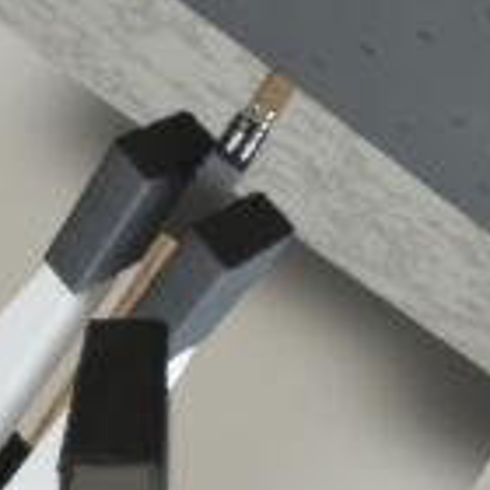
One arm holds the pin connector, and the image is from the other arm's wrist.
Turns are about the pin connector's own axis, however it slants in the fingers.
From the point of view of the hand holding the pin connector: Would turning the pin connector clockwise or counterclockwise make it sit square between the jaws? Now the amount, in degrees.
Counterclockwise, 22°
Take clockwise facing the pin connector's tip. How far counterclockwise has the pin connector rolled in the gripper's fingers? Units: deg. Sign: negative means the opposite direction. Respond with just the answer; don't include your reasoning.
+22
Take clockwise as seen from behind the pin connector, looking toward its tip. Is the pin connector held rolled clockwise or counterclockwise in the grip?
Clockwise
